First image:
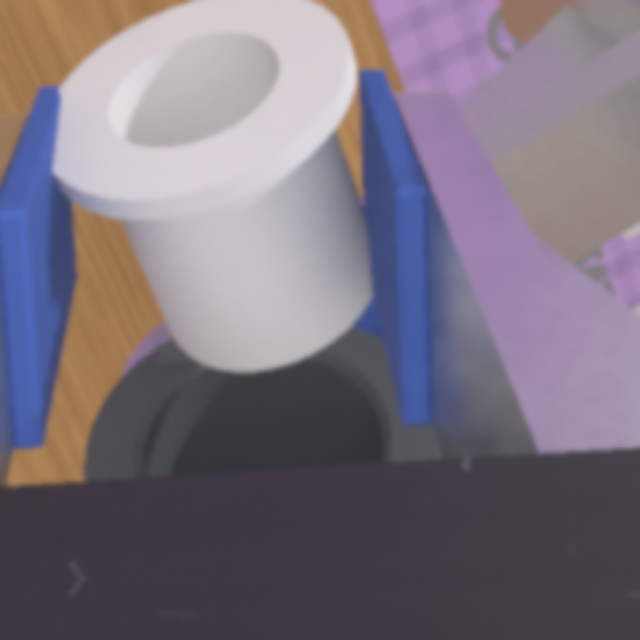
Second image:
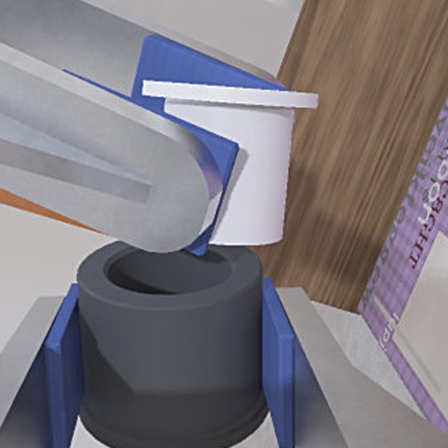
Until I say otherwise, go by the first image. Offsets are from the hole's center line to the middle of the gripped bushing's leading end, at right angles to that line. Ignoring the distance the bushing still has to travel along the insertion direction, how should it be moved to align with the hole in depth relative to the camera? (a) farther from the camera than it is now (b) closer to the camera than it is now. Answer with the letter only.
b

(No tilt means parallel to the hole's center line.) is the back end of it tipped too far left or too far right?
left

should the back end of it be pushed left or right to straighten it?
right

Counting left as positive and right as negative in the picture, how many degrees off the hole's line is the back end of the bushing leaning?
11.8°

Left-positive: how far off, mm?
-2.5 mm

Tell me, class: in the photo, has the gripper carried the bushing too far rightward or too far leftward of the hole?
It has carried it too far rightward.

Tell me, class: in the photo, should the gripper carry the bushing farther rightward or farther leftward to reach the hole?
It should carry it farther leftward.
